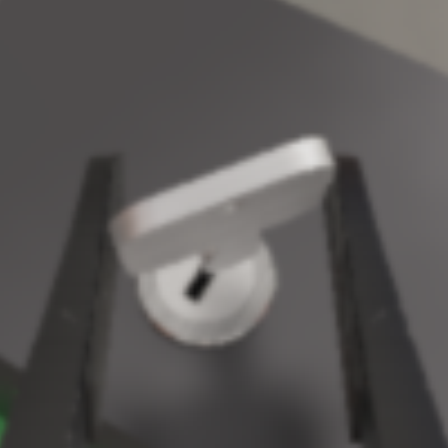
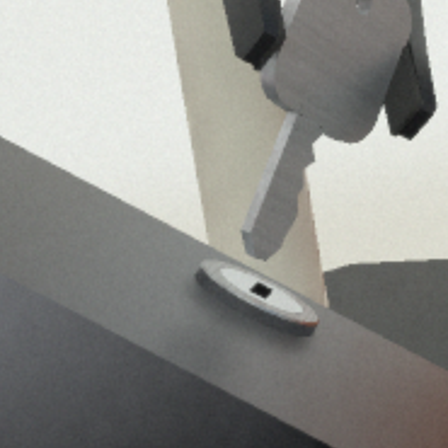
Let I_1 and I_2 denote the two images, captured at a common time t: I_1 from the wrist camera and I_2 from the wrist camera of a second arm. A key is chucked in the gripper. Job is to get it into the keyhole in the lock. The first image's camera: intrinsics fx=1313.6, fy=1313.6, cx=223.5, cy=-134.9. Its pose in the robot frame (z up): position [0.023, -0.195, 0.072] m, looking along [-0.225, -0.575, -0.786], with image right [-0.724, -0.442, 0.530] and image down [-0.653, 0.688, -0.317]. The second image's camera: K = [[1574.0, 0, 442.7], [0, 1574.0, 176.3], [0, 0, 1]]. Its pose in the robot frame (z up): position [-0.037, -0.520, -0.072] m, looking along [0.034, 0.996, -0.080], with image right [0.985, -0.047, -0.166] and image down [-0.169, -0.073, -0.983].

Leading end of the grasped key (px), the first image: (229, 260)
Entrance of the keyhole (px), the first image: (205, 274)
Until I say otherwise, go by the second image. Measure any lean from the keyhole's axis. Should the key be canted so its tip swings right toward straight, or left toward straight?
Left
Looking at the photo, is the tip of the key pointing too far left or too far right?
It's pointing too far right.
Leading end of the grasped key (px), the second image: (255, 257)
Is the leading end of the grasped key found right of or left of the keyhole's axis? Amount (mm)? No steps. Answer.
Left, 3.3 mm
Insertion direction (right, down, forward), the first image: [-0.01, 0.68, 0.73]
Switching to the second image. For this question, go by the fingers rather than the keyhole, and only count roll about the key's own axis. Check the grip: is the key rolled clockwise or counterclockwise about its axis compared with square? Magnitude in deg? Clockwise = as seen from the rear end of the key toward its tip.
Counterclockwise, 21.0°
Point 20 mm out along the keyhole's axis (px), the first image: (204, 210)
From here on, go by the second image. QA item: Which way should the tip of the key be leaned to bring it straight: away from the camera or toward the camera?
The tip should be leaned 15.8° away from the camera.
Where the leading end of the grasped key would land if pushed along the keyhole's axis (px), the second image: (242, 283)
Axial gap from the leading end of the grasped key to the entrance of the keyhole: 4.7 mm
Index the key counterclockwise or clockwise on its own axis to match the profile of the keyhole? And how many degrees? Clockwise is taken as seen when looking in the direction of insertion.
Counterclockwise, 39.4°
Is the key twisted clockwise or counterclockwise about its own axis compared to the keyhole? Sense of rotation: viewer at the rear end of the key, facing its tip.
Clockwise
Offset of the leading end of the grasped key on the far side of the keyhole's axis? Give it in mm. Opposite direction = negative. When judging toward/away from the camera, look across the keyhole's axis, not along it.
-1.5
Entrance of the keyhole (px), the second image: (261, 290)
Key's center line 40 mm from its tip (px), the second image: (344, 31)
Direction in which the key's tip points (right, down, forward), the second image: [-0.35, 0.92, -0.18]
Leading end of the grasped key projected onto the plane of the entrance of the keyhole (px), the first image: (229, 274)
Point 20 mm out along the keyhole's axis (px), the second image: (318, 181)
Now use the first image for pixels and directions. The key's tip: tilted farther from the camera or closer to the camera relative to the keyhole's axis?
Farther
